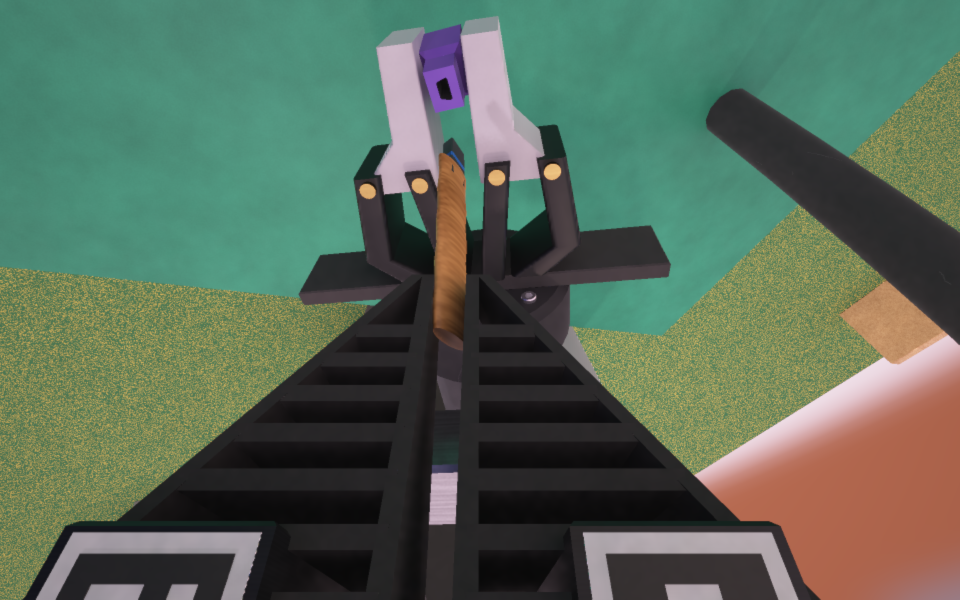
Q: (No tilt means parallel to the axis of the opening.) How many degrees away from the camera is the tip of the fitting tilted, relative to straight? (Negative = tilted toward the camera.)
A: -9.2°
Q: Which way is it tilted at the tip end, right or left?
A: left
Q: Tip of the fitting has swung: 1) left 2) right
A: 1
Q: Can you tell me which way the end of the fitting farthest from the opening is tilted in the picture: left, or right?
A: Right
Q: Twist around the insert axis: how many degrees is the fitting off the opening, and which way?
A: 13.8°, counterclockwise
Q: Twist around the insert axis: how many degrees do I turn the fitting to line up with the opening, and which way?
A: 13.8°, clockwise
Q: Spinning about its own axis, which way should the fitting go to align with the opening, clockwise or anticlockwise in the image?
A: It should go clockwise.
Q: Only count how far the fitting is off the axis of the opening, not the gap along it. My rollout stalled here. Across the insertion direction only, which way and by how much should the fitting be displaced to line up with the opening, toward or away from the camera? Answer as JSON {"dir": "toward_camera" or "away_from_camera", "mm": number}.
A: {"dir": "away_from_camera", "mm": 1}
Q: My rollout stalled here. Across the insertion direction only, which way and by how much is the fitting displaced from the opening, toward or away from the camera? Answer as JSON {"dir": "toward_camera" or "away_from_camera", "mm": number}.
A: {"dir": "toward_camera", "mm": 1}
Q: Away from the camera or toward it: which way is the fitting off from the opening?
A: toward
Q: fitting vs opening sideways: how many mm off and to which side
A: 3 mm, right
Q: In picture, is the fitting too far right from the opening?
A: Yes
